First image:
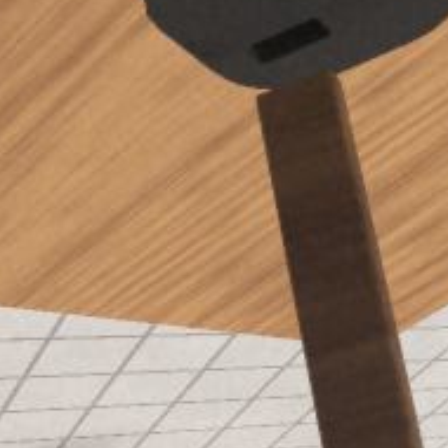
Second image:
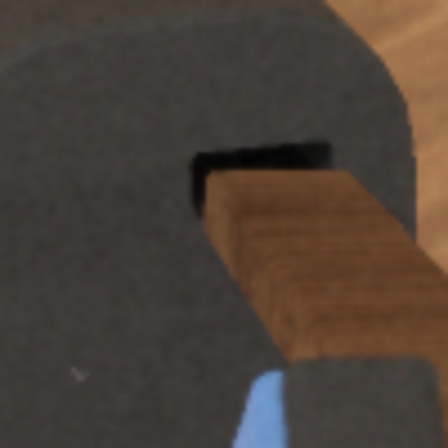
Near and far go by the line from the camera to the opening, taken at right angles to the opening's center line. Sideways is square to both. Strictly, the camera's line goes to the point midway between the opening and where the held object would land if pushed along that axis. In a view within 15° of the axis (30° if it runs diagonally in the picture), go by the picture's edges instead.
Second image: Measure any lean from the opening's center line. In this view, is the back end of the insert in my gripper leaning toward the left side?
No

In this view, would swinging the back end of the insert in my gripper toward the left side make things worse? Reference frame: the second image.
No

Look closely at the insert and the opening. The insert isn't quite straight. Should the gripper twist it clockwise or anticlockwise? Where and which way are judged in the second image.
anticlockwise

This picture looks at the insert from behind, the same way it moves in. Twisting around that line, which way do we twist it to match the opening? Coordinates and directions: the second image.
Counterclockwise.
